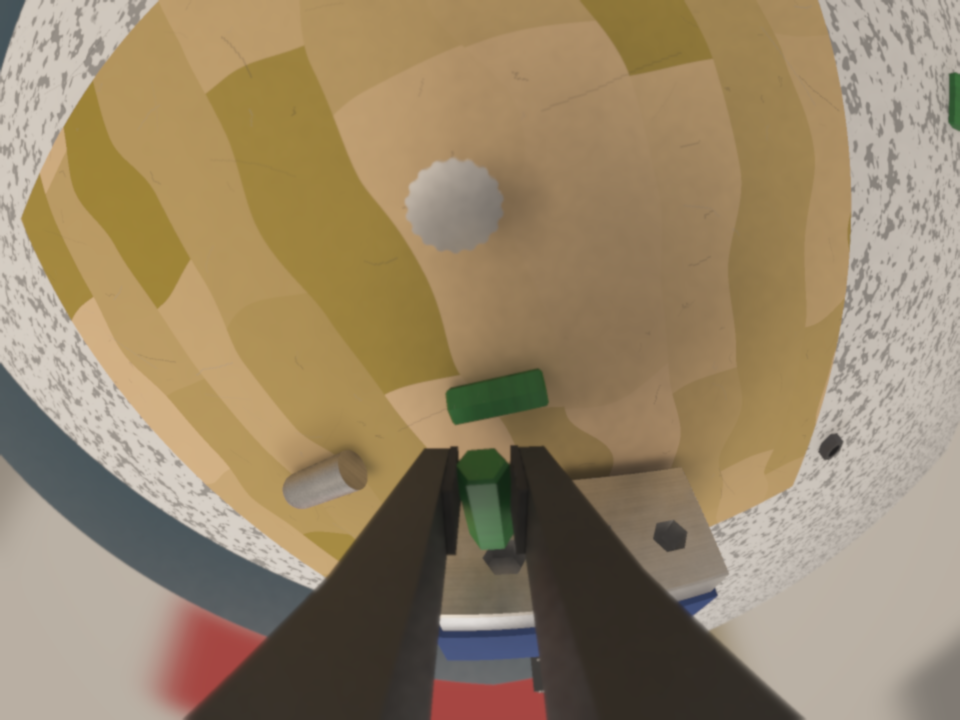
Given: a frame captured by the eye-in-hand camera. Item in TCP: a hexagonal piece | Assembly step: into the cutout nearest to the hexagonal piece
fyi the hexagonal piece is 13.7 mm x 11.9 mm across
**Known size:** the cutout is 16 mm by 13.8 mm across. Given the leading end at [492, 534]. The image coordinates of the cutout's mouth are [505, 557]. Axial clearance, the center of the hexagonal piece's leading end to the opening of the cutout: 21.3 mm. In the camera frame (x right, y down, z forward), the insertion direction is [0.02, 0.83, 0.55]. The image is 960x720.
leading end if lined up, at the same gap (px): [507, 527]
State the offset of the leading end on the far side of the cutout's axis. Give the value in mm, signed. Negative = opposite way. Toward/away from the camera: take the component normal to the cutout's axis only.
-2.7
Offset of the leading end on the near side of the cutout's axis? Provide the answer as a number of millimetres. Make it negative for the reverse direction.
2.7
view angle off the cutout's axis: 26°
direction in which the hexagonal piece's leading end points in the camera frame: [0.11, 0.85, 0.51]
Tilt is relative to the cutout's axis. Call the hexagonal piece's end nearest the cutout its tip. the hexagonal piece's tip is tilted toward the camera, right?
yes
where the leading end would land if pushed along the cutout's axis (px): [492, 563]
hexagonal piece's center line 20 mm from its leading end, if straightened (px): [493, 496]
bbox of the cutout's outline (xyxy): [483, 539, 526, 574]
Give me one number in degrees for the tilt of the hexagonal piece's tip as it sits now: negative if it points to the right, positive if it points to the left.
-6°
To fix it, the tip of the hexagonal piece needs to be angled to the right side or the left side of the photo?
It needs to be angled to the left side.
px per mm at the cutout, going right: 2.9
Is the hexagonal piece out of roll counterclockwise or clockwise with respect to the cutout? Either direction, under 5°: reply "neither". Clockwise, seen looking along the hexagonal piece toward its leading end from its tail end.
neither
